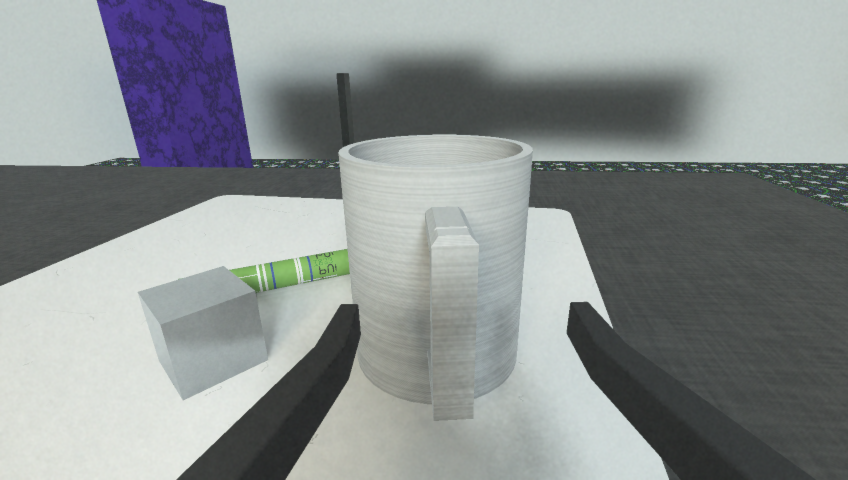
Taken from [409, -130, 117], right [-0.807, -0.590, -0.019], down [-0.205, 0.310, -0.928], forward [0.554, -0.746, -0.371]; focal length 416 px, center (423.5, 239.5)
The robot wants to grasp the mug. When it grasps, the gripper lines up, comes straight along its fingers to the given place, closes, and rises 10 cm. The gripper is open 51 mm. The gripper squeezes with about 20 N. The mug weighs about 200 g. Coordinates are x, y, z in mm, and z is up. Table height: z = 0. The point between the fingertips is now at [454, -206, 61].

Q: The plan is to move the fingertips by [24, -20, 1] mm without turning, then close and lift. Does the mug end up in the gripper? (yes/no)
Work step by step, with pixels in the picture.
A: Open fingertips: [349, 266] and [512, 264]
Their height above the table: 61 mm
Way in: clear.
The fingers overlap it by 22 mm from their tips.
Width at the pads: 11 mm
Once gripped, the pads press on it head-on.
Weight: about 200 g
Center of mass: [437, 276]
The pads can hold that.
Answer: yes

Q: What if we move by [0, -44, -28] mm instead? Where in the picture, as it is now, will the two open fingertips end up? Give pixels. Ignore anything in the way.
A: [454, 332] and [600, 331]

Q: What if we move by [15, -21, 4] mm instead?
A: [372, 262] and [543, 260]

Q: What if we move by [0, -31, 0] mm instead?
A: [432, 273] and [602, 271]

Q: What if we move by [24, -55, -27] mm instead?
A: [419, 298] and [547, 296]
